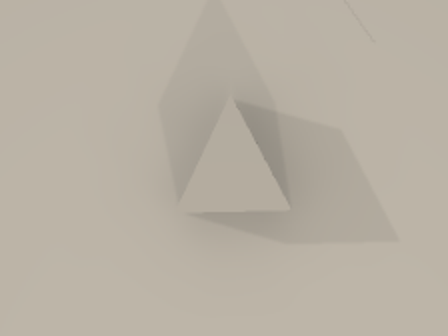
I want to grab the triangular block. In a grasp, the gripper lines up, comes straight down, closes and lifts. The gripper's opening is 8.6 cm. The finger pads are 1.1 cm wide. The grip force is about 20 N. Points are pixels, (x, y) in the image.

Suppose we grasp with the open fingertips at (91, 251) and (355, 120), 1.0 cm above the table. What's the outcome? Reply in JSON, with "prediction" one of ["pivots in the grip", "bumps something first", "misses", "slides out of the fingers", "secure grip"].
{"prediction": "secure grip"}
